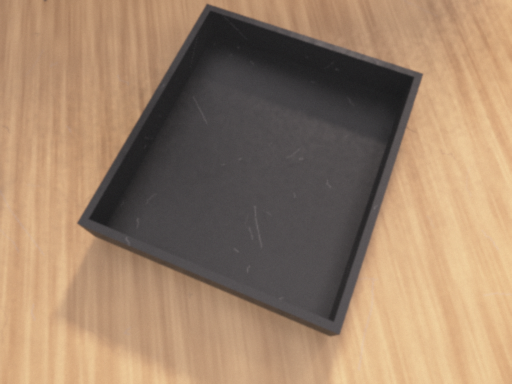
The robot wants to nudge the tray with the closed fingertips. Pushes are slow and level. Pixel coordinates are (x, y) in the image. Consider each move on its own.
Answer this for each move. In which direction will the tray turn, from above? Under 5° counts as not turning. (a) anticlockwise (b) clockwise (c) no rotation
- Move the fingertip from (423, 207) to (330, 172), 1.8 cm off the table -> c
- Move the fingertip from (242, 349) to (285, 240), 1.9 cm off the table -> a
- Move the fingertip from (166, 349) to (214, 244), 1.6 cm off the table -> c
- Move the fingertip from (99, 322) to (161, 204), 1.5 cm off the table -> b
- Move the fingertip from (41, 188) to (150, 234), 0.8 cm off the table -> a
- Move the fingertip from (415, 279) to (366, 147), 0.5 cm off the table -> a
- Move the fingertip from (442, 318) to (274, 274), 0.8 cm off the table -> b
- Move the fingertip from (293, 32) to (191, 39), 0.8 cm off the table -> a
